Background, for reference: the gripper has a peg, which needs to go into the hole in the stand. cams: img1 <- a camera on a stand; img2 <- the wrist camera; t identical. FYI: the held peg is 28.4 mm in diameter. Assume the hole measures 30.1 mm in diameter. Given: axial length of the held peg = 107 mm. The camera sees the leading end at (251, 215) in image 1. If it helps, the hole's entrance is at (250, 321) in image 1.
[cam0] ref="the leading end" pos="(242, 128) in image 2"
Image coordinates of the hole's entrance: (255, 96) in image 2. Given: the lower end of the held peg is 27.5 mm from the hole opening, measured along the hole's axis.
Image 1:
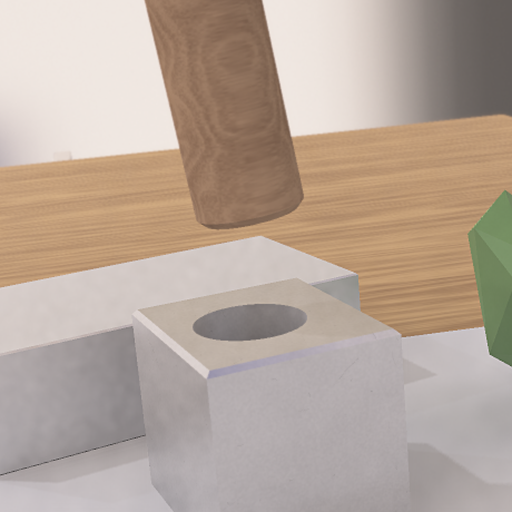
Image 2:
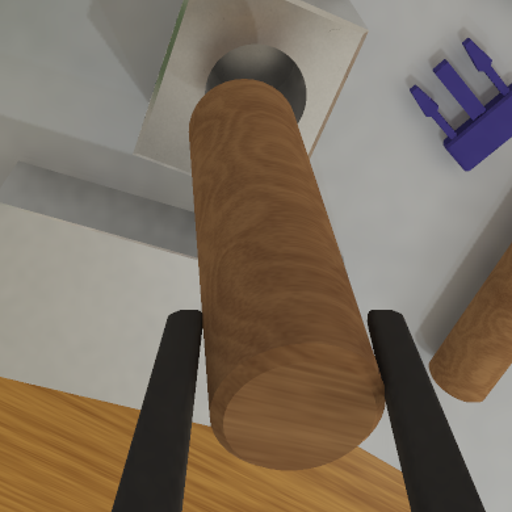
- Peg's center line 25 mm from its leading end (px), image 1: (230, 120)
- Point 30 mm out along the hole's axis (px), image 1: (239, 209)
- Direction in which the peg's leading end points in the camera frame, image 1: [0.21, 0.95, 0.23]
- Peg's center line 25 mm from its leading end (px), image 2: (251, 173)
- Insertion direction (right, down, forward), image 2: [-0.03, -0.55, 0.84]
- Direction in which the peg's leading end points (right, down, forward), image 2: [-0.11, -0.63, 0.77]
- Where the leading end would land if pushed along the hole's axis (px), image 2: (241, 97)
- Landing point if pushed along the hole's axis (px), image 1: (260, 316)

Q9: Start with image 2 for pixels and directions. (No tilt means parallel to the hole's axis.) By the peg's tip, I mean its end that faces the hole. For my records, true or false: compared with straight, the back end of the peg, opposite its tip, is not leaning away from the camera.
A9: False

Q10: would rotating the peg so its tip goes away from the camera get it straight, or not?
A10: yes

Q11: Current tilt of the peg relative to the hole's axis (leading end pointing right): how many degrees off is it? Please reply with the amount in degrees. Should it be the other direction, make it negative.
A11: -4

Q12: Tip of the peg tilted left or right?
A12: Left

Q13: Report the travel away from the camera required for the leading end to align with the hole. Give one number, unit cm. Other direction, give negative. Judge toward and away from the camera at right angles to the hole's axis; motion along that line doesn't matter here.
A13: 0.0

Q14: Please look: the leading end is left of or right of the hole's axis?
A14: Left

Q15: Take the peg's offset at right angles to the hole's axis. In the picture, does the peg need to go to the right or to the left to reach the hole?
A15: It needs to go to the right.

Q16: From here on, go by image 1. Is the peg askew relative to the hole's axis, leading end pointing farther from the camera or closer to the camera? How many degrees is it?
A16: 1° closer
